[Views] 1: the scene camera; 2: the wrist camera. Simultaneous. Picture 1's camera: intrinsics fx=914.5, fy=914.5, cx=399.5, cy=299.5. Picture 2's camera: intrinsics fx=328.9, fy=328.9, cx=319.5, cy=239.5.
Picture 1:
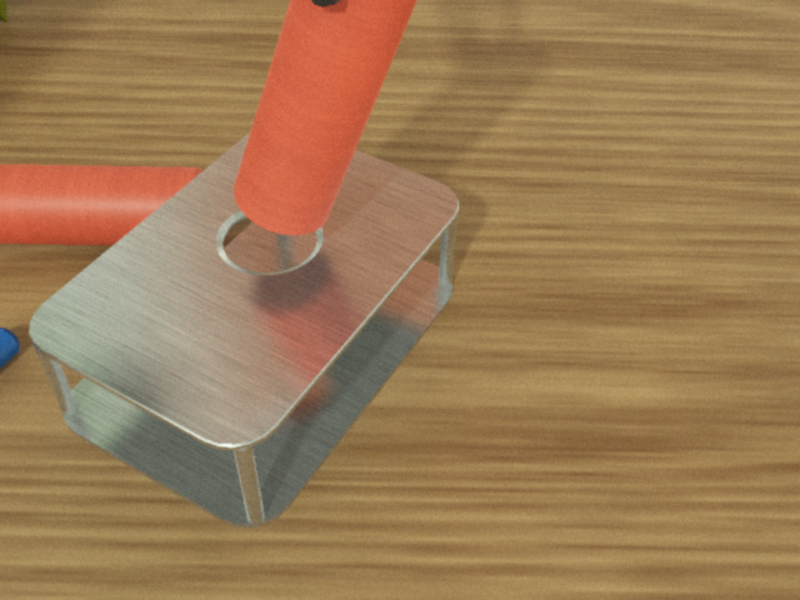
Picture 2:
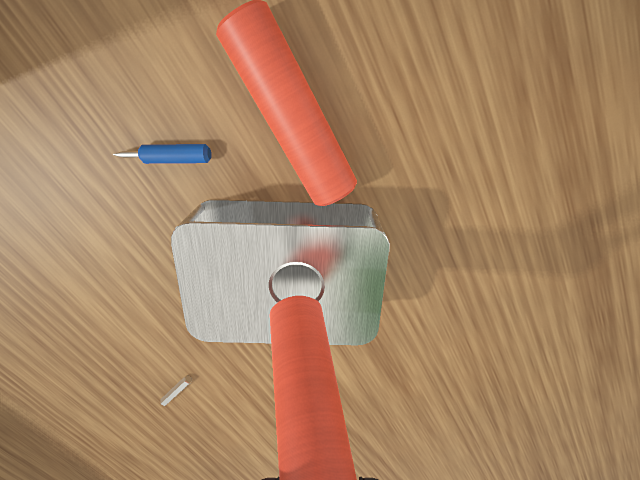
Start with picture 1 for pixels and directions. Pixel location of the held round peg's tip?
(280, 204)
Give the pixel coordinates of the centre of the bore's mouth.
(269, 237)
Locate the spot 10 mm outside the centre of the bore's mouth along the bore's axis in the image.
(267, 213)
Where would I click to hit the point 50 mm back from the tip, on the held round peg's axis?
(328, 70)
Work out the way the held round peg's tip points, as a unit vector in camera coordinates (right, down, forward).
[-0.34, 0.65, 0.68]
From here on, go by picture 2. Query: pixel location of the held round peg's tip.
(295, 309)
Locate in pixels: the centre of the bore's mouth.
(296, 286)
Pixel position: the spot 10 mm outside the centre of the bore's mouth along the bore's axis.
(295, 296)
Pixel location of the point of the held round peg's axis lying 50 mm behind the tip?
(307, 399)
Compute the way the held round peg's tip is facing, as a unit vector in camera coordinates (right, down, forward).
[-0.16, -0.66, 0.73]
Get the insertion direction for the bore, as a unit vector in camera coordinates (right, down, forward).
[0.00, -0.42, 0.91]
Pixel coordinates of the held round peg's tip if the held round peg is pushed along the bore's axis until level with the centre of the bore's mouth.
(297, 294)
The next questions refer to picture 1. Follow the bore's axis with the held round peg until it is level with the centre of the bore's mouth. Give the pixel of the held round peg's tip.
(284, 242)
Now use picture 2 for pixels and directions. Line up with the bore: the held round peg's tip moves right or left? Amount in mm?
Left, 1.0 mm
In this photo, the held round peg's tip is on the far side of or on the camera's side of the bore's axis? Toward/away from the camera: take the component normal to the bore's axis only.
Far side
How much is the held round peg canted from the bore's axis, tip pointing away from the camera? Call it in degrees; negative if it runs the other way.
-16
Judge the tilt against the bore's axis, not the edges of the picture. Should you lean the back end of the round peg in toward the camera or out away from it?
toward
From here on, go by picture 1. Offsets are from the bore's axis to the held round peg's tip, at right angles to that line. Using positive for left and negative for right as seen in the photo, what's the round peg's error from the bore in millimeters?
-4.3 mm
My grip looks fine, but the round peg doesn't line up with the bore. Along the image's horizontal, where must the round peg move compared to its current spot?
To the left of it.
